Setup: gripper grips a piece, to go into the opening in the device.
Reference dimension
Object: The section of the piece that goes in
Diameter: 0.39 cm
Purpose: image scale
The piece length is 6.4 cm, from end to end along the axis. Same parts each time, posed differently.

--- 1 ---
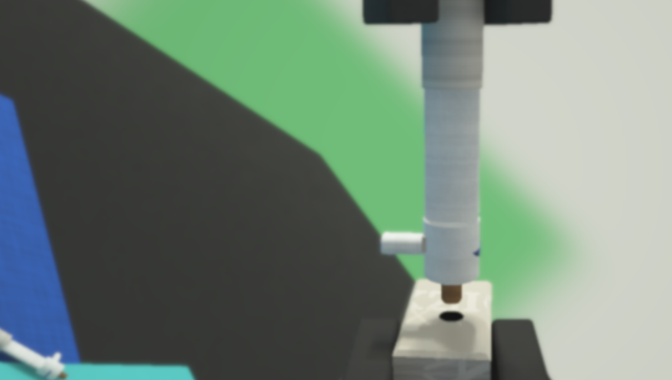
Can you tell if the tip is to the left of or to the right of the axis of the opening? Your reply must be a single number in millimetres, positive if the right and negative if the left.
0.0
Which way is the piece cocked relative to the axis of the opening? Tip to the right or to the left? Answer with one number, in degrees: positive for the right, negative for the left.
0
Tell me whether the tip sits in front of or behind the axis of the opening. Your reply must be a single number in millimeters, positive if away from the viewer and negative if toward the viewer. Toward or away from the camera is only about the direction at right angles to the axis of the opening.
0.0
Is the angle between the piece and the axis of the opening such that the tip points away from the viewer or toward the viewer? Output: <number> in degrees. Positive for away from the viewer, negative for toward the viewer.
0

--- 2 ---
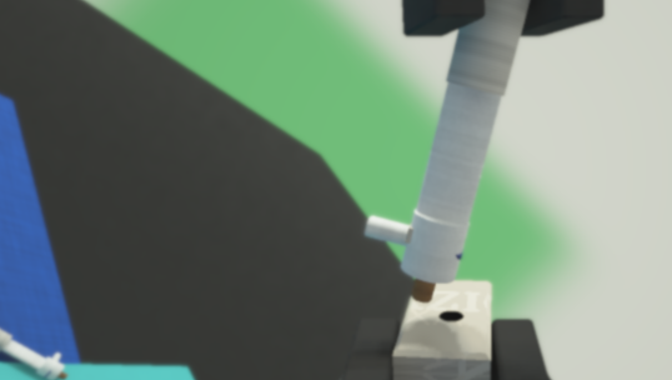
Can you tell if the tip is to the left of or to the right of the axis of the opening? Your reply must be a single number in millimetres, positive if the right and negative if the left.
-5.5
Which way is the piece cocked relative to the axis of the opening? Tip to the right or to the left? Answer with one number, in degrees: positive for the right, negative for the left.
-14
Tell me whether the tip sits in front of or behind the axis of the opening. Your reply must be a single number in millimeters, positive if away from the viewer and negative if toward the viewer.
-1.2
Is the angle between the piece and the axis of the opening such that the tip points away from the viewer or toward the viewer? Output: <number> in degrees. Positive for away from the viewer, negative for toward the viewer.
-3

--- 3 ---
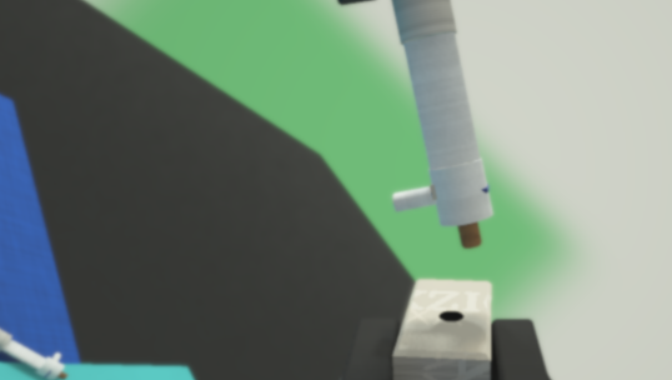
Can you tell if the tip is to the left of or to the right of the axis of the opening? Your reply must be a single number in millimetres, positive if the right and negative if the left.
3.8
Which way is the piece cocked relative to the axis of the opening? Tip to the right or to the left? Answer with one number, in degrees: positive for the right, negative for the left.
12
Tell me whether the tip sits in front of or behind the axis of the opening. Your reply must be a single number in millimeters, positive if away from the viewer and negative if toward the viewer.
3.8
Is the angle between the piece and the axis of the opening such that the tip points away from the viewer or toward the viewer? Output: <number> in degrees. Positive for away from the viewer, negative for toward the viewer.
-7

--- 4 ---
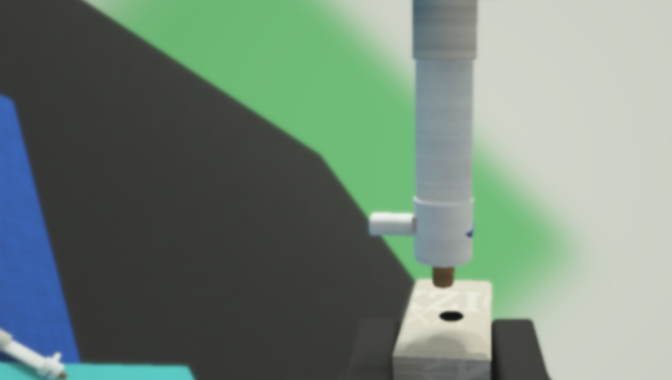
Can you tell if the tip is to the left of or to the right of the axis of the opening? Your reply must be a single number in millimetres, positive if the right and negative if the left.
-1.5
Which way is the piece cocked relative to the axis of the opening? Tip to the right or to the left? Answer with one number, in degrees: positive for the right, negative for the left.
0
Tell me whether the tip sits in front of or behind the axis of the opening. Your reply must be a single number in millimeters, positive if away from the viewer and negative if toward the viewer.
-4.0
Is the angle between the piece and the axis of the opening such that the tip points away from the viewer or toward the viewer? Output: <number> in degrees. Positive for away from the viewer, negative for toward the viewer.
0

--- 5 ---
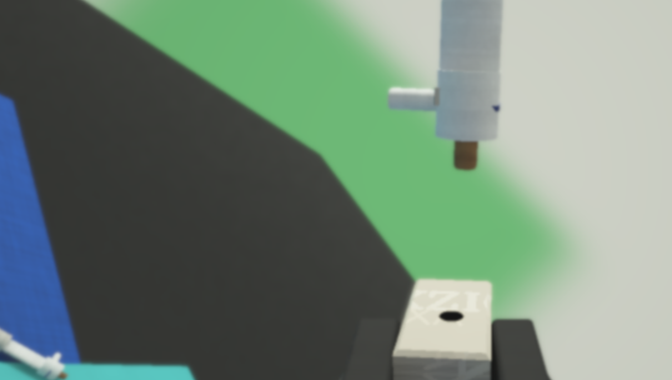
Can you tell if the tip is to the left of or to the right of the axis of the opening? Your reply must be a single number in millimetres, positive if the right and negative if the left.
2.2
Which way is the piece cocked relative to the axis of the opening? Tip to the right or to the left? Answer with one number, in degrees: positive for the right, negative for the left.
-2
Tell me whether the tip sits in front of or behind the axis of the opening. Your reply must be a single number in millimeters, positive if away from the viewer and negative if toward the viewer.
-7.1
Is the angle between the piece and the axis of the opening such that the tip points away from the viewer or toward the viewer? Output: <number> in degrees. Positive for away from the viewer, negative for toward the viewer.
-1

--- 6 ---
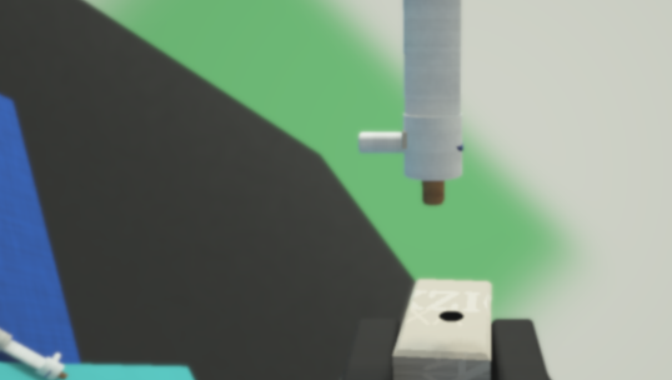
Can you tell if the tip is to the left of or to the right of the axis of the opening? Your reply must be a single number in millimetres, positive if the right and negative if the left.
-3.3
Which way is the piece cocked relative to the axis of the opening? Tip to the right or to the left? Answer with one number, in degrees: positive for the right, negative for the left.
0
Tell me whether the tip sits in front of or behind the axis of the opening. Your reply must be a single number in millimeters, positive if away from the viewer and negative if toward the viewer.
-0.9
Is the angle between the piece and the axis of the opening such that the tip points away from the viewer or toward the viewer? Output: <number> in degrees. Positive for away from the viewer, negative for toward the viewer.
0

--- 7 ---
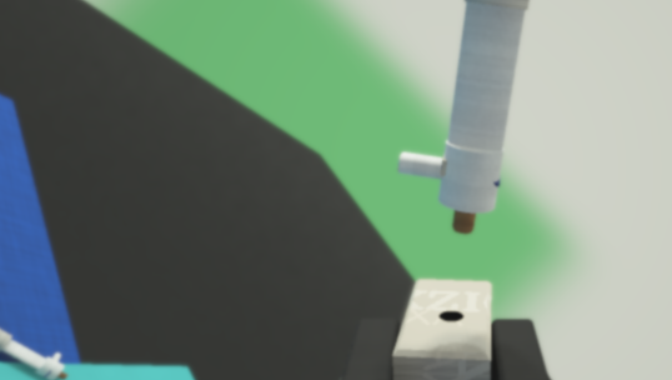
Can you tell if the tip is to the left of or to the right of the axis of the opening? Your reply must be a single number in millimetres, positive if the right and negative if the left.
1.9
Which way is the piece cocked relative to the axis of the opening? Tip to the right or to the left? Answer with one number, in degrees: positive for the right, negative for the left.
-7
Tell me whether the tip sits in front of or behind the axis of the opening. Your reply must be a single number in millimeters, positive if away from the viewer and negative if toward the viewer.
-0.3
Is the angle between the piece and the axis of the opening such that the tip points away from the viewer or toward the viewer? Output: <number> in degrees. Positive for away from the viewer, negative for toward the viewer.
3
